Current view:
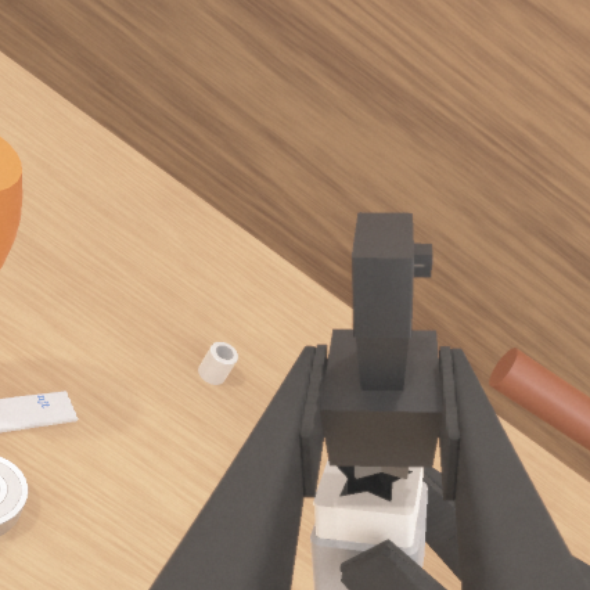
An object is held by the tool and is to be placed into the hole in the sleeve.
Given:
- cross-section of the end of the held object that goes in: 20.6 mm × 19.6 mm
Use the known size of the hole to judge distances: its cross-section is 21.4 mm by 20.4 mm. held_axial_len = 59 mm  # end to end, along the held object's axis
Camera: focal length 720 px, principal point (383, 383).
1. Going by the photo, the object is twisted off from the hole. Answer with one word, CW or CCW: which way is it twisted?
CCW
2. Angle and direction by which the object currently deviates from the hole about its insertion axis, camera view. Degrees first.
7° counterclockwise
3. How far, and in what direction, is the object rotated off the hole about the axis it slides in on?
7 degrees counterclockwise
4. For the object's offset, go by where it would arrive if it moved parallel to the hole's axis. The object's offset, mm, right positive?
2.8 mm
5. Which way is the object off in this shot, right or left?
It's off to the right.
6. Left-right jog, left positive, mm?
2.8 mm
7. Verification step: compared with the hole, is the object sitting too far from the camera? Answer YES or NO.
NO
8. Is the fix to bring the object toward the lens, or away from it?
Away from the lens, 2.5 mm.
